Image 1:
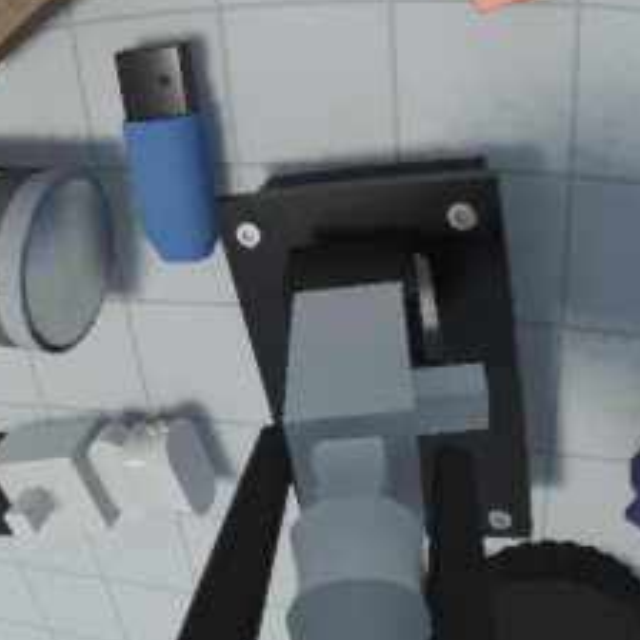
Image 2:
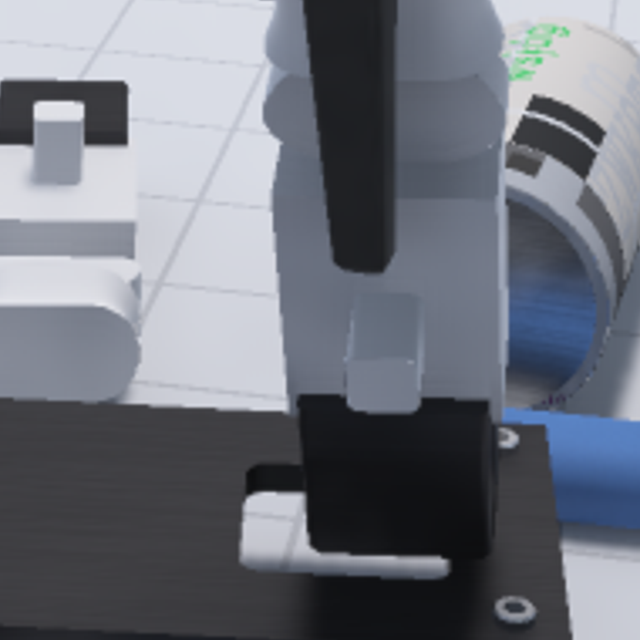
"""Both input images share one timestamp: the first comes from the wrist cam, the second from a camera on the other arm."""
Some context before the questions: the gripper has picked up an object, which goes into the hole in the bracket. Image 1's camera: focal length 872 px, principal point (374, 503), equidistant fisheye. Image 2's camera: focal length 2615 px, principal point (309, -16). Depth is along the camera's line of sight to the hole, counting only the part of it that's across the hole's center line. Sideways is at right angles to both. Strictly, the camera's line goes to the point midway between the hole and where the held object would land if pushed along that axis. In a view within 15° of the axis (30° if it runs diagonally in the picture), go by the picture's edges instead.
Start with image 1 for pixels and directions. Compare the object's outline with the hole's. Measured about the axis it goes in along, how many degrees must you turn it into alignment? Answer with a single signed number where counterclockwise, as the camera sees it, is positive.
+5 degrees
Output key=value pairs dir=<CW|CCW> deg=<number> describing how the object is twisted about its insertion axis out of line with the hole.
dir=CW deg=5
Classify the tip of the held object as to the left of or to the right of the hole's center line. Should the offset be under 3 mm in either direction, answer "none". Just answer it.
Left
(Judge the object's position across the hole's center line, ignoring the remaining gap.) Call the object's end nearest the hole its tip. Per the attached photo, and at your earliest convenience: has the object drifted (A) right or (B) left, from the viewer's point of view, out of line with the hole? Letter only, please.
B
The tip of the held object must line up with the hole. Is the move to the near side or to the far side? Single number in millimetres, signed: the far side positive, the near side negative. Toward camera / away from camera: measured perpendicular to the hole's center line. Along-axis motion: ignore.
+5
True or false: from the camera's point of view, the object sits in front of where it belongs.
True
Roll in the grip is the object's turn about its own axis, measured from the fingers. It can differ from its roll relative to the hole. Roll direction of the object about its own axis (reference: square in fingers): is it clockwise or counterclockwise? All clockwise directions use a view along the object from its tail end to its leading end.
Counterclockwise
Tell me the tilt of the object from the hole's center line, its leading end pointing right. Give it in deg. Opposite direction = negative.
-14
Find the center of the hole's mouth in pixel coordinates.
(371, 316)
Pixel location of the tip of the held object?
(355, 290)
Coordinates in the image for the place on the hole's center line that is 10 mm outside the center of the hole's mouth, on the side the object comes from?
(355, 348)
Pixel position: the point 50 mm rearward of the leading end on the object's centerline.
(360, 523)
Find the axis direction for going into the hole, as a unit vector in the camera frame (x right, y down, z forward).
[0.22, -0.65, 0.73]
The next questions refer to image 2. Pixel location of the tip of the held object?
(406, 493)
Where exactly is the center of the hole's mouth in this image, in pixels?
(345, 518)
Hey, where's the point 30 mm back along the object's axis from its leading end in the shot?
(395, 267)
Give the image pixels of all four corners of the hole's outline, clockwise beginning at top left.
(247, 461), (445, 471), (451, 580), (237, 569)
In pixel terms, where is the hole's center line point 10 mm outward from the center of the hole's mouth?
(350, 433)
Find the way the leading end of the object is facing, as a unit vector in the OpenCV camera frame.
[0.06, 0.84, 0.55]
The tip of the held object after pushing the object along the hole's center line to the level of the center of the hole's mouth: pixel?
(405, 518)
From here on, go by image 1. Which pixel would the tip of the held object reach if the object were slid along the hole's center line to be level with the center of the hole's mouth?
(359, 282)
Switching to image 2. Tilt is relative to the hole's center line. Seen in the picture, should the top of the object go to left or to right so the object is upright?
right
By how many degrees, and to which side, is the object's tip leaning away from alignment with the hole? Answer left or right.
5 degrees, right
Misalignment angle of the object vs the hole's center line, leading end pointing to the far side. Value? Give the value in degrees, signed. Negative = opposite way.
+14
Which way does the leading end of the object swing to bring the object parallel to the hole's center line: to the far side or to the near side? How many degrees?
Near side, 14 degrees
